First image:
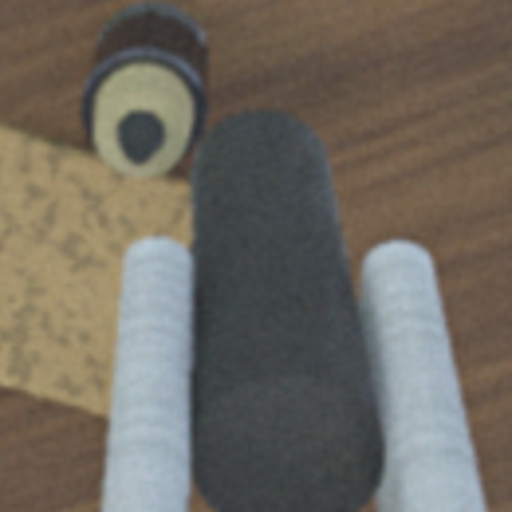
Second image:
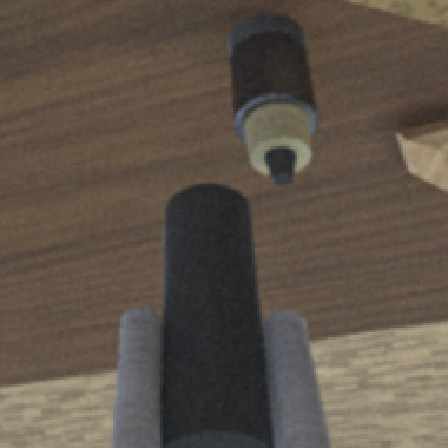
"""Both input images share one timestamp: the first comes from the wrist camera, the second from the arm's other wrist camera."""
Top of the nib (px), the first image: [138, 149]
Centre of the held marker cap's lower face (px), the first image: [260, 170]
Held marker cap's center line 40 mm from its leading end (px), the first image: [280, 383]
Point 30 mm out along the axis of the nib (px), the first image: [123, 251]
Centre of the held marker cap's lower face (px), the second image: [207, 212]
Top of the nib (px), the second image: [283, 179]
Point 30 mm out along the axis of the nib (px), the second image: [299, 312]
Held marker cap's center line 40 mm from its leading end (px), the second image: [214, 399]
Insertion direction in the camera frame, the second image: [0.03, -0.73, 0.68]
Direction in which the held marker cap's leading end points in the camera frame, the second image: [0.03, -0.64, 0.77]
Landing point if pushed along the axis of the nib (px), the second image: [206, 180]
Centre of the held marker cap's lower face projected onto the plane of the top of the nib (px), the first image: [257, 146]
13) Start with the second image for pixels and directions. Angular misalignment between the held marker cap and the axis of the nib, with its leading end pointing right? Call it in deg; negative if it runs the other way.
-0.7
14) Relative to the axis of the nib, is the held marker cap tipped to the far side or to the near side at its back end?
Near side
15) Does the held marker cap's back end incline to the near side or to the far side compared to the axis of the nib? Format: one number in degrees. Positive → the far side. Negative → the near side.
-7.5
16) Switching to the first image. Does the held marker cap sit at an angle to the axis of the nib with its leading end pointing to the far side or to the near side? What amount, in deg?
Near side, 7.5 deg
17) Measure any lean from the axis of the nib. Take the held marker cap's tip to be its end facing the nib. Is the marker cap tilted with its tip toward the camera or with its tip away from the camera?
It's tilted 7.5° with its tip toward the camera.
